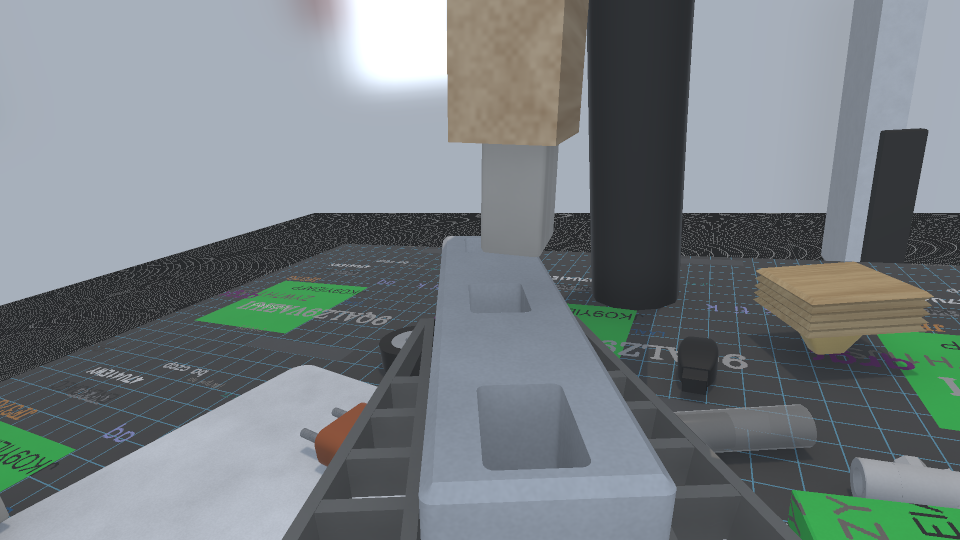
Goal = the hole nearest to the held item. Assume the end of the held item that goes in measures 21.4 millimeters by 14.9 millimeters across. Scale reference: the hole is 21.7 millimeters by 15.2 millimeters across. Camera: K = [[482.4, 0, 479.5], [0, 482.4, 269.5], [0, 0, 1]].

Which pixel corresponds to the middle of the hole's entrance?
(497, 296)

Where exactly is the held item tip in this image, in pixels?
(518, 243)

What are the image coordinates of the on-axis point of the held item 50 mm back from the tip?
(527, 28)

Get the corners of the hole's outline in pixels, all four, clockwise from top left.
(468, 283), (520, 283), (532, 312), (470, 313)

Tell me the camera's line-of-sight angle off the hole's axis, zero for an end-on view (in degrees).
69 degrees

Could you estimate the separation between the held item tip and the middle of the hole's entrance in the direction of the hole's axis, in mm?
14.4 mm

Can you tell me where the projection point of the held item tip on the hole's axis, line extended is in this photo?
(498, 244)

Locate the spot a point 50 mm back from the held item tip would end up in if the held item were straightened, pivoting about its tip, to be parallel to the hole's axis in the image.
(523, 29)

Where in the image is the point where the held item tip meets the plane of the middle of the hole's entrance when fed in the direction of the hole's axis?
(517, 295)

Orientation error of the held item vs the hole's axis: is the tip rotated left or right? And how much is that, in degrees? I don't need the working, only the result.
Left, 1 degree

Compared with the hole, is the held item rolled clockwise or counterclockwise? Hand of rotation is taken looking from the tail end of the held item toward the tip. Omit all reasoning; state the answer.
Clockwise

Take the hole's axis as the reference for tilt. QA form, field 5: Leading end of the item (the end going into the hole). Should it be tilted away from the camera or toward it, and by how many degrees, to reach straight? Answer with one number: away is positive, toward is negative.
-2°

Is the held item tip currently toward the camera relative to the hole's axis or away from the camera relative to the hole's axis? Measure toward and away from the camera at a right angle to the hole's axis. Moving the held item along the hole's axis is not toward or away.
Away

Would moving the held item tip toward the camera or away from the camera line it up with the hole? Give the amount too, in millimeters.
Toward, 1.2 mm

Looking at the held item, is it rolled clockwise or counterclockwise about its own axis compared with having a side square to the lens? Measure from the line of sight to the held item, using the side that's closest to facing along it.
Clockwise
